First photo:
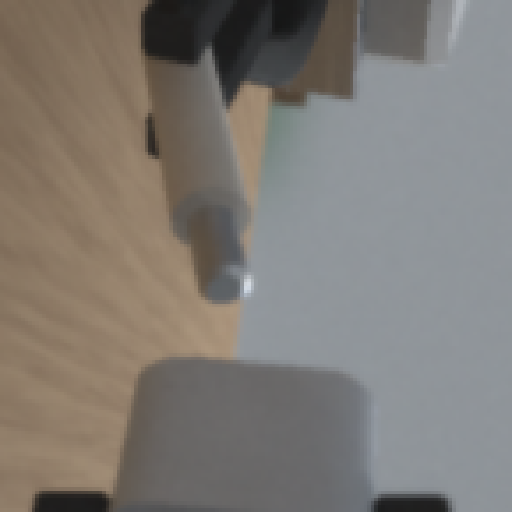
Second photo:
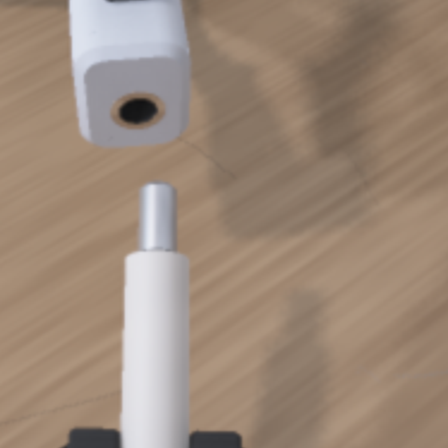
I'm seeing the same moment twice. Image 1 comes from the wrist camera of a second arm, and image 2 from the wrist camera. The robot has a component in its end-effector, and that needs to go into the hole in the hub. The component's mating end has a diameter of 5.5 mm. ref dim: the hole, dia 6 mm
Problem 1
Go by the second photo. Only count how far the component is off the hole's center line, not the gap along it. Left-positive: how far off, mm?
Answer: -1.7 mm
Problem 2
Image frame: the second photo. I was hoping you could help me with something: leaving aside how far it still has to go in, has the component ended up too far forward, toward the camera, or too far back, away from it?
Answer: back
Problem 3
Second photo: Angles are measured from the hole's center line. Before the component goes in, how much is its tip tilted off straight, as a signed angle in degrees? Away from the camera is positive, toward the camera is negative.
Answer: -15.1°
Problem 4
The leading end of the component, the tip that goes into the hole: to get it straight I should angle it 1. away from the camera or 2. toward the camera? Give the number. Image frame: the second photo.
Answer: 1
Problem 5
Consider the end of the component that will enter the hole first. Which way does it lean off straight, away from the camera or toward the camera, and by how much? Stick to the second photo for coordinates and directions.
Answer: Toward the camera, 15.1°
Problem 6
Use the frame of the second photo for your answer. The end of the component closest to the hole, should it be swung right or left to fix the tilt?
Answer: It should be swung left.
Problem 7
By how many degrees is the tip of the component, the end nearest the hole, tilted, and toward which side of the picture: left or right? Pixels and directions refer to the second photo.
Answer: 7.1° to the right
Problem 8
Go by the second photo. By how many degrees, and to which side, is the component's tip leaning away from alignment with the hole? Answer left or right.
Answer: 7.1 degrees, right
